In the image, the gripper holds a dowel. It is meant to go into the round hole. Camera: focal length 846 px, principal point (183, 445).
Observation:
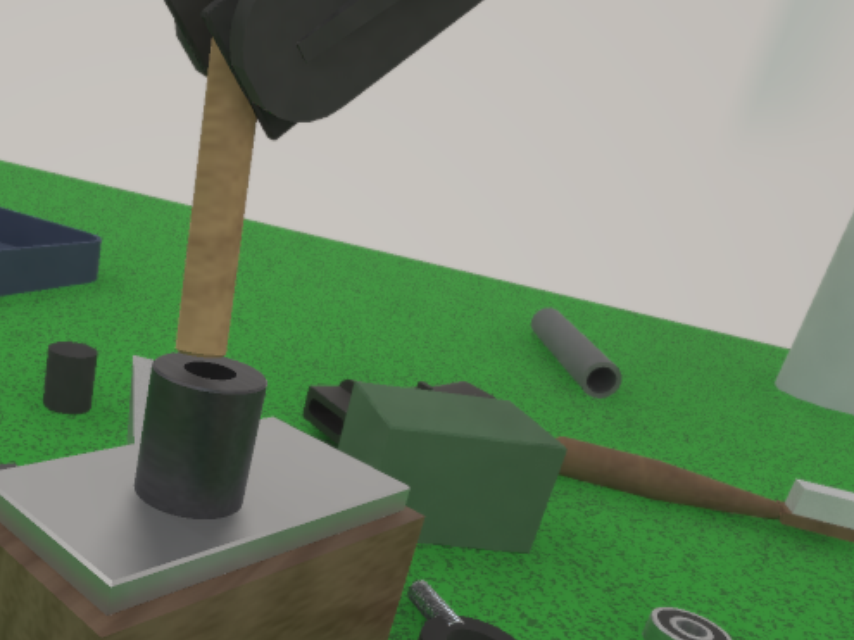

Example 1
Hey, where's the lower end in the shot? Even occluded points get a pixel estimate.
(200, 354)

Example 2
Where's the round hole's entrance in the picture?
(210, 370)

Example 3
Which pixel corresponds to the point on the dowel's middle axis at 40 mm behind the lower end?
(232, 94)

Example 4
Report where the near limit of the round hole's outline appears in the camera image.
(208, 378)

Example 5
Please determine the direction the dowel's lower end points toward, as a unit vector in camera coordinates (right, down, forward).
[-0.12, 0.97, 0.22]

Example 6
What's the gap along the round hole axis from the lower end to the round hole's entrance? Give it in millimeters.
3.0 mm

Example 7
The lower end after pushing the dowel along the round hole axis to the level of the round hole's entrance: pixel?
(197, 372)

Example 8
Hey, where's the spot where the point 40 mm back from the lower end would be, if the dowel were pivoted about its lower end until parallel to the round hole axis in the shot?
(245, 91)

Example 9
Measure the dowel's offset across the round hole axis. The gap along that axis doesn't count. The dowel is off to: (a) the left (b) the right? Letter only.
a

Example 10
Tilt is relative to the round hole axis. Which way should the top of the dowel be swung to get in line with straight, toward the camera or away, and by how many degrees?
Toward the camera, 10°

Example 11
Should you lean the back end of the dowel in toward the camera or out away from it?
toward

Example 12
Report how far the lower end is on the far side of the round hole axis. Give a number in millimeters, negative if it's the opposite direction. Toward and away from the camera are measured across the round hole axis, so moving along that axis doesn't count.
-2.0

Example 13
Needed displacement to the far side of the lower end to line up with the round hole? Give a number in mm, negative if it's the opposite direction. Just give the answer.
+2.0

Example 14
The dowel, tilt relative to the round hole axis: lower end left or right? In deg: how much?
Right, 3 degrees

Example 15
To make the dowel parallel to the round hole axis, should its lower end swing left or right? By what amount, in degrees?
Left, 3 degrees
